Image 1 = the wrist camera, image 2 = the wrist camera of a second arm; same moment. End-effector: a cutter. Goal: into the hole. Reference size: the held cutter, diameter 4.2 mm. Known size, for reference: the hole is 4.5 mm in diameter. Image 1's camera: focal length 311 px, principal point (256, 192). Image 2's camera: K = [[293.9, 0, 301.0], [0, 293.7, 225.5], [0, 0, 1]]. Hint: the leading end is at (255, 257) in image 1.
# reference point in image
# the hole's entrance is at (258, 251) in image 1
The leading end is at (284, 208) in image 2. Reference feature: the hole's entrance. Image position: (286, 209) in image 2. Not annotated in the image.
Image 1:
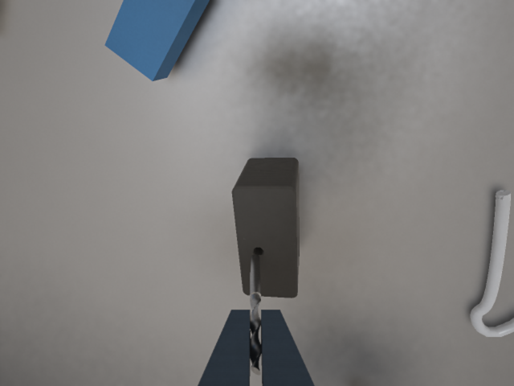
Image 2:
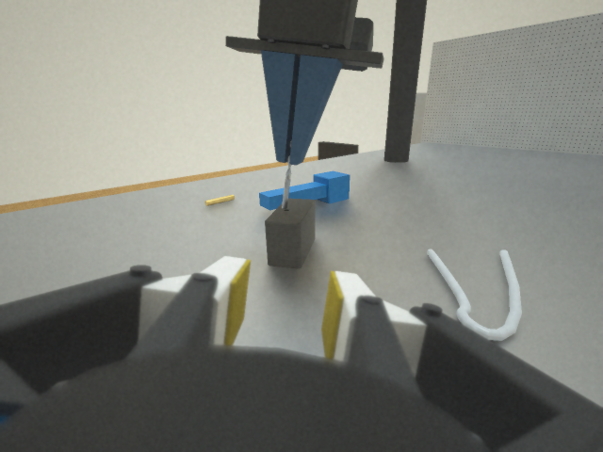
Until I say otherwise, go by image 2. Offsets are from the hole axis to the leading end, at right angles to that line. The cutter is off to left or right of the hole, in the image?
Left

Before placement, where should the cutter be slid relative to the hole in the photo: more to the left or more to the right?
It should be slid more to the right.

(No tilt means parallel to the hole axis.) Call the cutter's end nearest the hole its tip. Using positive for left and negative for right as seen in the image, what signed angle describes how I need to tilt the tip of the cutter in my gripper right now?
-9°

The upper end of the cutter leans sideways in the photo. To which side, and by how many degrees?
Right, 9°

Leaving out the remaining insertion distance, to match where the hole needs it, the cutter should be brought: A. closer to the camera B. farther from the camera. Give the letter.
B

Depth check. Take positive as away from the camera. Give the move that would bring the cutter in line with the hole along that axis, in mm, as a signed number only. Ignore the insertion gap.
+1.5

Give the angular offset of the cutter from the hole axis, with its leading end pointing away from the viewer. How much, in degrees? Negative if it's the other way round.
+2
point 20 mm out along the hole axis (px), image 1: (251, 282)
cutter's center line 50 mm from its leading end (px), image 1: (255, 357)
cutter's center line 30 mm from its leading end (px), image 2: (289, 170)
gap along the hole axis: 1.8 mm
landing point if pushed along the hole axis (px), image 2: (284, 210)
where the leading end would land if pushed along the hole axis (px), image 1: (255, 255)

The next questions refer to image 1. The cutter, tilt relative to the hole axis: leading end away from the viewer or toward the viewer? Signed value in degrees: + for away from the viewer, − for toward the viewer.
+3

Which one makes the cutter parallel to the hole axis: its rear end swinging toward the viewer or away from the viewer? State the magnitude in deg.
away, 3 degrees

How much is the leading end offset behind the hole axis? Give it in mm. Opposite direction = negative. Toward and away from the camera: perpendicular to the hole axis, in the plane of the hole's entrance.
+2.2

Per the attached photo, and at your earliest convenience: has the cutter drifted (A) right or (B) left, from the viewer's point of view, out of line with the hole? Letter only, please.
B

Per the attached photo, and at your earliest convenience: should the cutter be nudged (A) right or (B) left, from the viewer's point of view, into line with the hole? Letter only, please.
A
